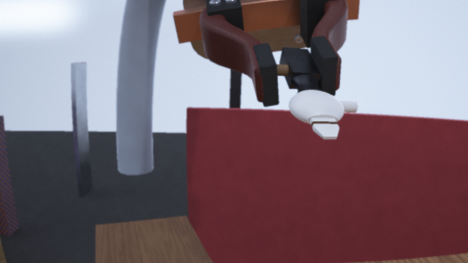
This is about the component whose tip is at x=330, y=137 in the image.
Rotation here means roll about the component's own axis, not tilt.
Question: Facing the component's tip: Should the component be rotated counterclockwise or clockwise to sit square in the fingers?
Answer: counterclockwise
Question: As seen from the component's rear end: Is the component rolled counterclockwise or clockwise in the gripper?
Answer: counterclockwise
